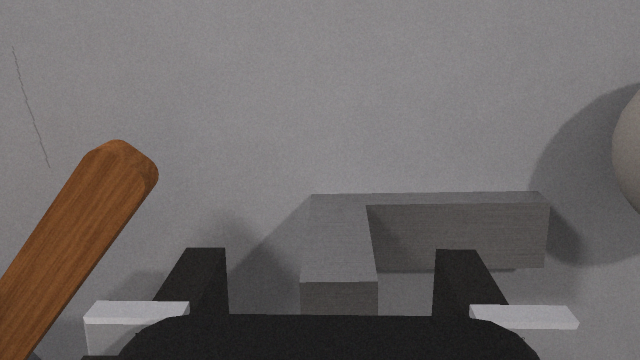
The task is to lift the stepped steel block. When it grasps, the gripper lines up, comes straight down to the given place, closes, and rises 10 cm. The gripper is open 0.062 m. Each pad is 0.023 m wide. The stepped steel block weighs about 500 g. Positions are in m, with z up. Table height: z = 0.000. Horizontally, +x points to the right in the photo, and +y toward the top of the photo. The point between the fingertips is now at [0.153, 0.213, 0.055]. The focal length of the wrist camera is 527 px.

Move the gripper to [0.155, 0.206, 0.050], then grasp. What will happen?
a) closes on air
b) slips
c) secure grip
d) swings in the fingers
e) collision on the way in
c

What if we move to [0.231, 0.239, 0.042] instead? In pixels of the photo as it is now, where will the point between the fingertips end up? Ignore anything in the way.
[585, 191]
